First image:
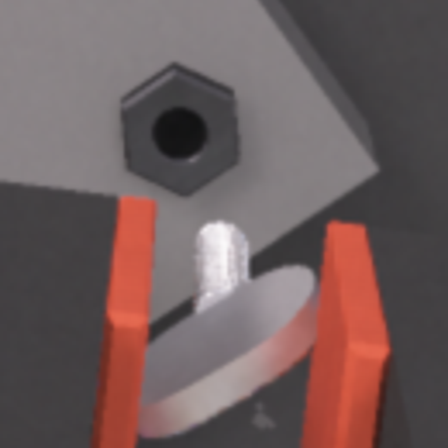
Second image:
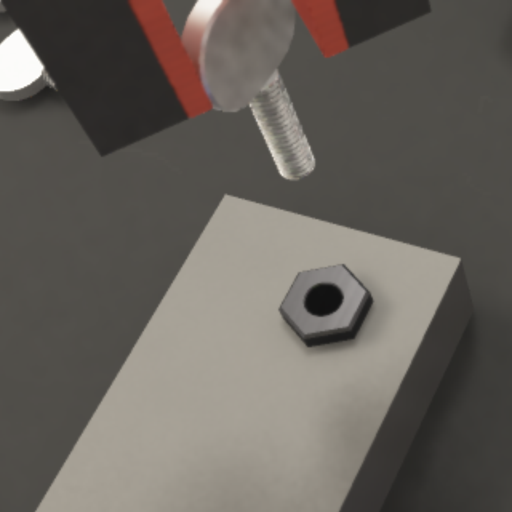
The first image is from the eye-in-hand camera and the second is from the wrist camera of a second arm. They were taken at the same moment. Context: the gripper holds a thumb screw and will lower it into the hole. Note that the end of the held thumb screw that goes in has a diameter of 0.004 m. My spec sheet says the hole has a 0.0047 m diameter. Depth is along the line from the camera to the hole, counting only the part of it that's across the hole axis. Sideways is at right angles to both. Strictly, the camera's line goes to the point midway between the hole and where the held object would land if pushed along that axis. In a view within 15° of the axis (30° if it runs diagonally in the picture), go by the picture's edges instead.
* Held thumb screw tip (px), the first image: [221, 247]
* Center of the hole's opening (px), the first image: [179, 135]
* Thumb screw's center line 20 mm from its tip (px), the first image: [224, 367]
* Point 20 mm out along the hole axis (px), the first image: [176, 229]
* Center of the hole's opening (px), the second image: [323, 299]
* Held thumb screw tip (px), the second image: [297, 166]
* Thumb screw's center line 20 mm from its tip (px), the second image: [232, 15]
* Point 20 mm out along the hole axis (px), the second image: [275, 196]
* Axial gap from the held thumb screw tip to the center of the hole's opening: 22.5 mm
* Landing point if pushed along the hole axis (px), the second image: [347, 286]
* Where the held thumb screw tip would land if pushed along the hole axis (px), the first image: [218, 138]
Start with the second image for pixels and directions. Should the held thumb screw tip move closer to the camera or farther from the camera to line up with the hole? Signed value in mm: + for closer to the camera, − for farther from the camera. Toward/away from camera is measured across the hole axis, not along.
0.3
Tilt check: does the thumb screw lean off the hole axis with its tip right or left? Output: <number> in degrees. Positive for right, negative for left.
0
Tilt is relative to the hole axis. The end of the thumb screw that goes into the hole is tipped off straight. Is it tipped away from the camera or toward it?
toward
